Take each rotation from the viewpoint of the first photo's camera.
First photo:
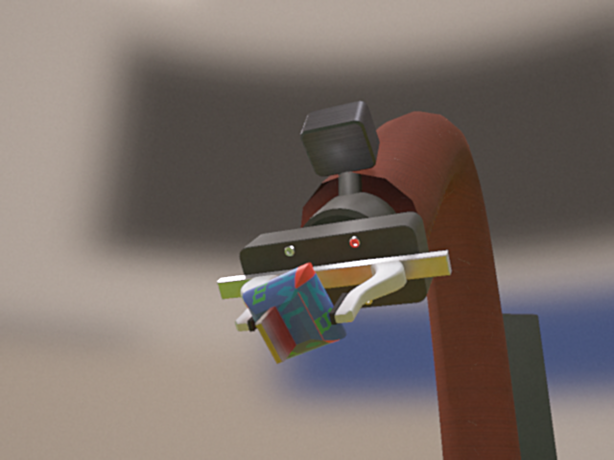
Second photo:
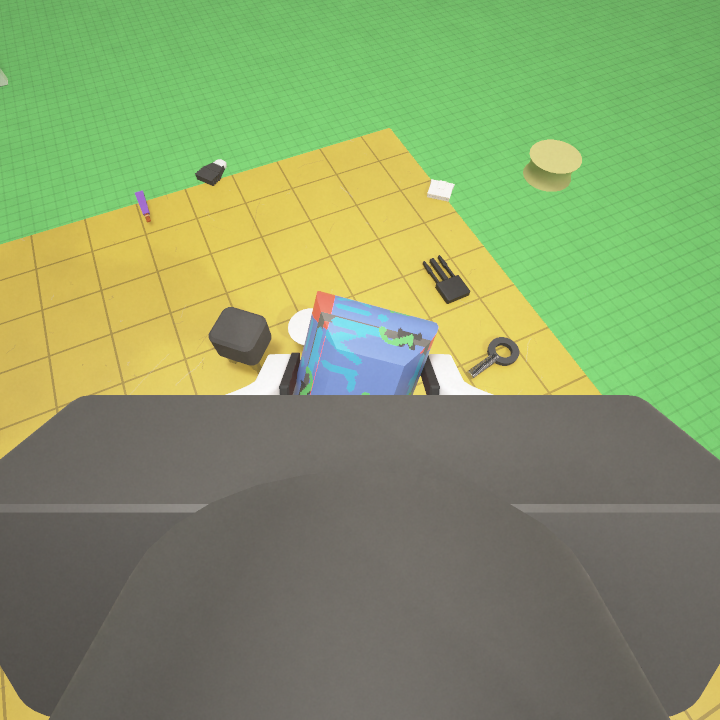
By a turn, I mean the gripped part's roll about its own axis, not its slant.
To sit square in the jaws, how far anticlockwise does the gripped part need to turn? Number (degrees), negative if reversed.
-16
